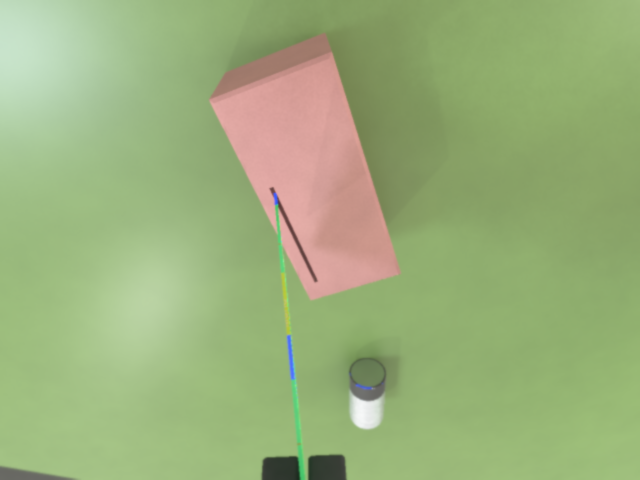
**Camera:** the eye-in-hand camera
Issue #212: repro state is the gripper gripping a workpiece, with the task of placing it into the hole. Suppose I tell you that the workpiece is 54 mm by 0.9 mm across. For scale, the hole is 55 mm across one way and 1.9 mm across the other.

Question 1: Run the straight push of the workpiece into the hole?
Not yet. Tilt the workpiece's back end 7° left and 23° toward the camera, pivoting on its tip. Turn it 19° counterclockwise, as seen from its back end. Shift the workpiece 6.2 mm right and 18.8 mm away from the camera. Then slide it straight in.
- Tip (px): [280, 238]
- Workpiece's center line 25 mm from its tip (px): [286, 300]
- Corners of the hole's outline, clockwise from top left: [269, 189], [273, 187], [317, 280], [314, 281]
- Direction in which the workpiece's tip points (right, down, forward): [-0.13, -0.85, 0.51]
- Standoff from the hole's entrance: 26.9 mm
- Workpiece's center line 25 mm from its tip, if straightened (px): [277, 282]
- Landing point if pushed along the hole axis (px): [282, 201]
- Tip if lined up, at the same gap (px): [295, 277]
